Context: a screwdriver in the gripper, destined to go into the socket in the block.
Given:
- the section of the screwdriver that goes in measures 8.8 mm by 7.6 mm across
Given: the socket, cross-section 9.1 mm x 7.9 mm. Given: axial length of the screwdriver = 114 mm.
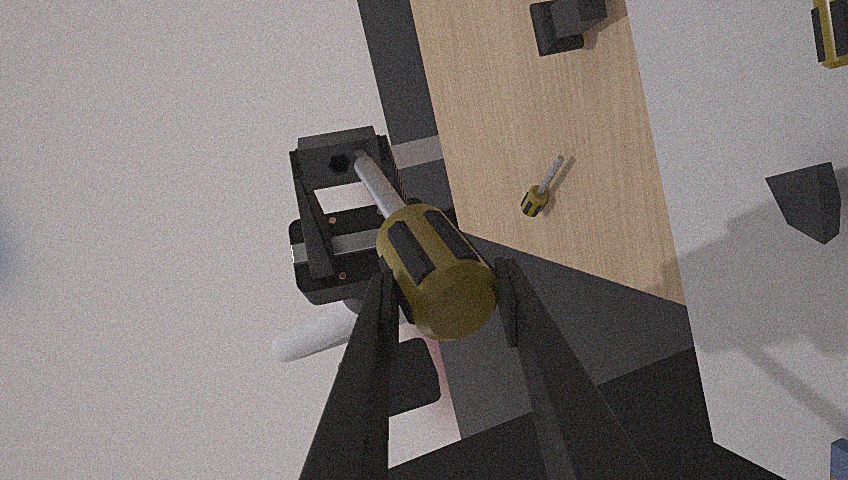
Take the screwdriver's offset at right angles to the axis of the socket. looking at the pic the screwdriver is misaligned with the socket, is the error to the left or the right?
to the right

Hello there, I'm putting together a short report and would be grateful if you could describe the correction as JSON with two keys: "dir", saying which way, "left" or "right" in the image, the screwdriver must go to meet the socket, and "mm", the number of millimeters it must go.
{"dir": "left", "mm": 8.5}

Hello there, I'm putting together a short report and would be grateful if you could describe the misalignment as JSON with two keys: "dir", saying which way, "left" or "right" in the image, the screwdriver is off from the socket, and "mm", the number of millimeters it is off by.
{"dir": "right", "mm": 8.5}

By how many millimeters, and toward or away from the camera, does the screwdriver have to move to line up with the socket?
2.2 mm away from the camera.

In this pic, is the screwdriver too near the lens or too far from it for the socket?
Too near

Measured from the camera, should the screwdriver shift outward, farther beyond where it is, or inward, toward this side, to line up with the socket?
Outward

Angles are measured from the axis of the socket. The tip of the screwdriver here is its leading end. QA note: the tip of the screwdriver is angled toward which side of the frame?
Left

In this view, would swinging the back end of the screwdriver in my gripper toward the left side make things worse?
No
